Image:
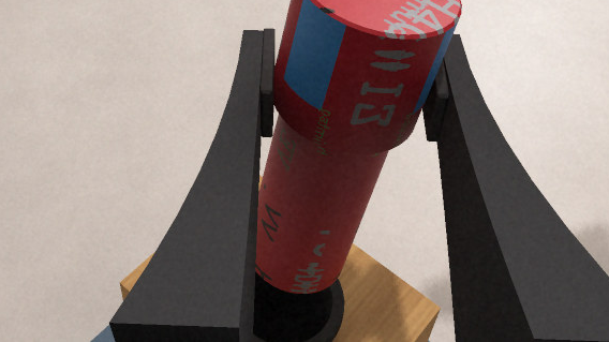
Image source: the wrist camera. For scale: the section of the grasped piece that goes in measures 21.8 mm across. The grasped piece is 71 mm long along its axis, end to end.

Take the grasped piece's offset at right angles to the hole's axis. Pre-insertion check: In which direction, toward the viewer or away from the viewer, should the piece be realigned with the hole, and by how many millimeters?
Toward the viewer, 4.7 mm
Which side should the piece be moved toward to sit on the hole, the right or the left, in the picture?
left
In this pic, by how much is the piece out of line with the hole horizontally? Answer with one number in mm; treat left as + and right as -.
-1.5 mm
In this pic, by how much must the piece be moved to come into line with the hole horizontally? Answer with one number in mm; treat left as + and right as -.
+1.5 mm
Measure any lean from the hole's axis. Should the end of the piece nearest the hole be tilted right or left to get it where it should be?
right
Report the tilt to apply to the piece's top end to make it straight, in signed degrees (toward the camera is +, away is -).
+5°
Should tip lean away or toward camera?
away
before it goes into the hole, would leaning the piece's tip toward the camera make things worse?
yes
